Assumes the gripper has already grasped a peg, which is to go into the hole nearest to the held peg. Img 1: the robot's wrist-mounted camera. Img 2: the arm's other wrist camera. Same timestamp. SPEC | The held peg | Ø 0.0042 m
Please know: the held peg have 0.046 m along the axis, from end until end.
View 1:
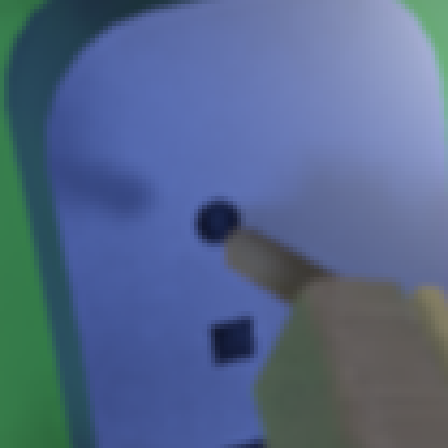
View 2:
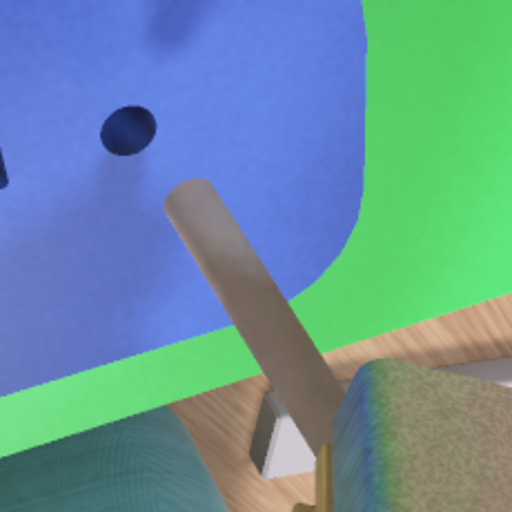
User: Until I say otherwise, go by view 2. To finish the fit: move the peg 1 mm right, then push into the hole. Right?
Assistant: No. That move goes the wrong way. Tilt the peg's back end 8° toward the camera, pivoting on its tip. Shift the peg 1 mm left. Then push it straight in.
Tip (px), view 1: x=244, y=250
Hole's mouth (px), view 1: x=218, y=222
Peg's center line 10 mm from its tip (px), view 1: x=297, y=281
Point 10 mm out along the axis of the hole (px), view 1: x=253, y=259
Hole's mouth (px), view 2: x=128, y=131
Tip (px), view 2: x=189, y=199
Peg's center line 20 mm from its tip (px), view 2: x=311, y=393
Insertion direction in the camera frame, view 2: [-0.44, -0.74, 0.52]
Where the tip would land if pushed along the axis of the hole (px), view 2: x=141, y=118
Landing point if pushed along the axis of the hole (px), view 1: x=207, y=212
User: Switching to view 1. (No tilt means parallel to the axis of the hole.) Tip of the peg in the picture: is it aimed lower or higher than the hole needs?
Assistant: lower
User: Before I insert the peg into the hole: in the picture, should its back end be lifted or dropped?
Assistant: Dropped
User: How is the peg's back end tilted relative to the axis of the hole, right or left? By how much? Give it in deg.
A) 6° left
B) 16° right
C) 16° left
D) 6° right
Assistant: D
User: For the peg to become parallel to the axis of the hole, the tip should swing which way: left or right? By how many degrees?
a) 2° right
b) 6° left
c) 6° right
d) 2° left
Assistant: c
